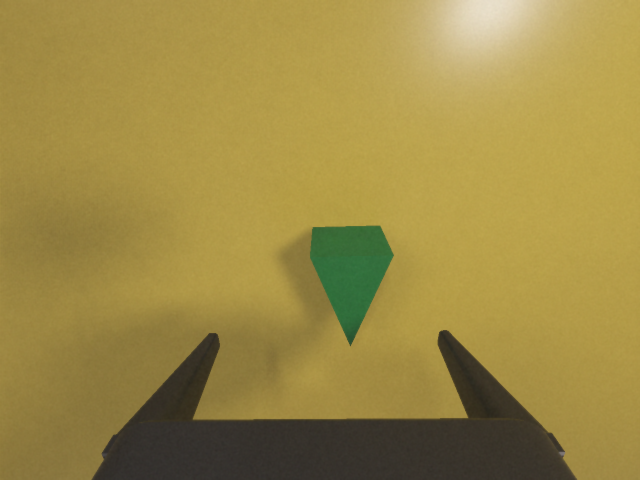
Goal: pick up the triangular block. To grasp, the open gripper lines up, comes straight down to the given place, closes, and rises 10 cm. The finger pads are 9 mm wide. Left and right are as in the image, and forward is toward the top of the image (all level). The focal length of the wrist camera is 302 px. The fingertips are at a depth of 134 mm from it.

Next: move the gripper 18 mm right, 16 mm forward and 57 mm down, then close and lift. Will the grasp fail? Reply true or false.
false

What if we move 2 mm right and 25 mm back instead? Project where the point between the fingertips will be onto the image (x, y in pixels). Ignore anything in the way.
(331, 379)

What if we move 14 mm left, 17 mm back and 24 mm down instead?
(300, 331)

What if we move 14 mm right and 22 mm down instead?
(354, 307)

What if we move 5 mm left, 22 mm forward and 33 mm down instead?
(318, 259)

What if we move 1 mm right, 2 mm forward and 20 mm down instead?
(330, 307)

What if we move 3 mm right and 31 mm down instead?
(332, 296)

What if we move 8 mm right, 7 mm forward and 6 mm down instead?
(345, 317)

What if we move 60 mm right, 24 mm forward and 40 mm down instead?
(440, 251)
